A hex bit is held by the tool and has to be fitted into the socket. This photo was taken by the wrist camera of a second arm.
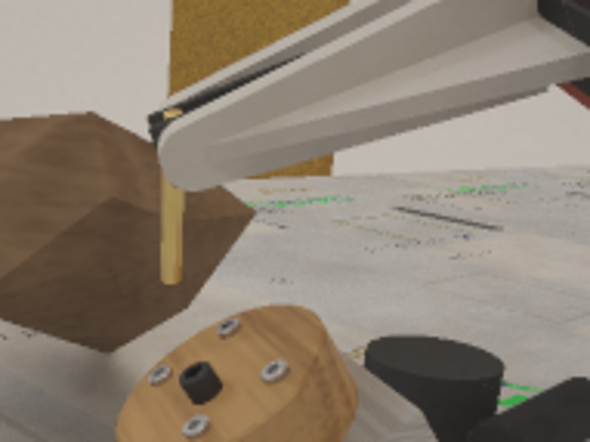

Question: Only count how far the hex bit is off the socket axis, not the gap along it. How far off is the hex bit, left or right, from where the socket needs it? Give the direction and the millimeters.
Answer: 6.1 mm right

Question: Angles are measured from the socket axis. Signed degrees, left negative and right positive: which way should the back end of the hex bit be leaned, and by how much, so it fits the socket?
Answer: -28.8°

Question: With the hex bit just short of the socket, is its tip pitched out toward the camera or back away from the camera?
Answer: Back away from the camera
